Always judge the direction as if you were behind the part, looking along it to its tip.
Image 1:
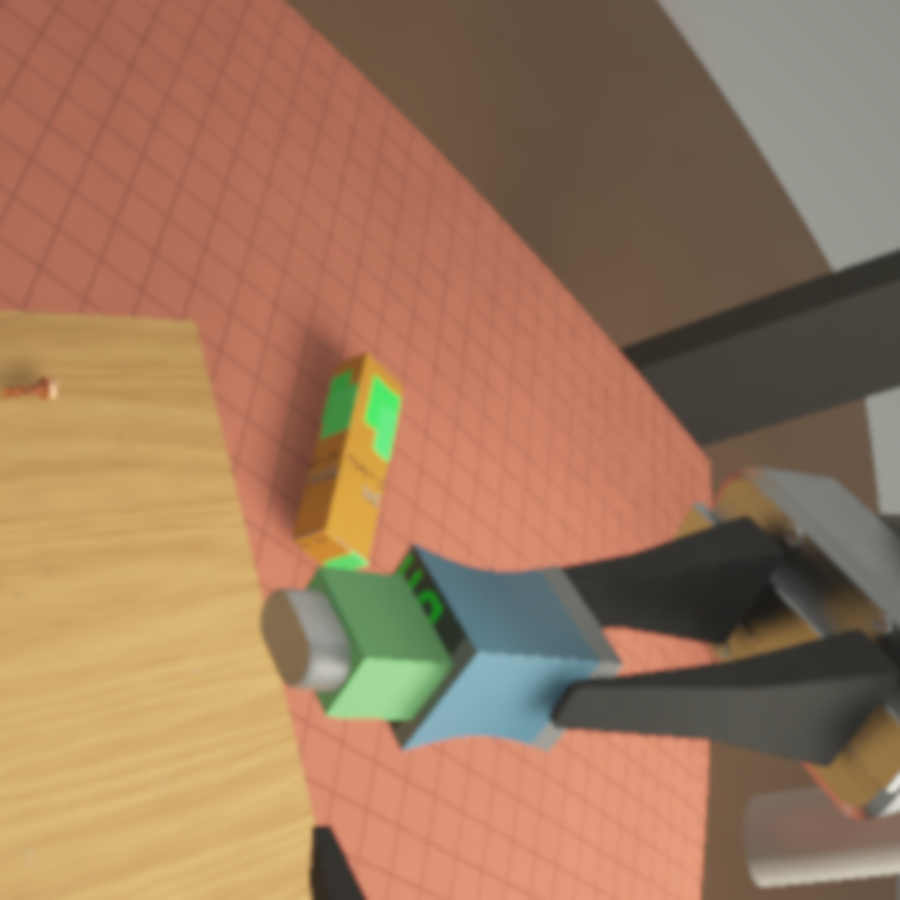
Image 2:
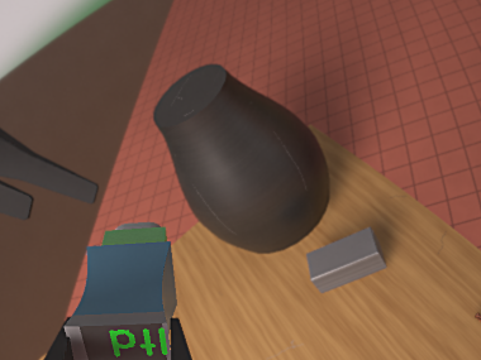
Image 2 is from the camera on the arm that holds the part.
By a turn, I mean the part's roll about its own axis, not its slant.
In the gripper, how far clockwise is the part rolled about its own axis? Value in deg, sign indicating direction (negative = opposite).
-5

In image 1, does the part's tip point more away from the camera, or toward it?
Toward

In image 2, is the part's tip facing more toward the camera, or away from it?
Away
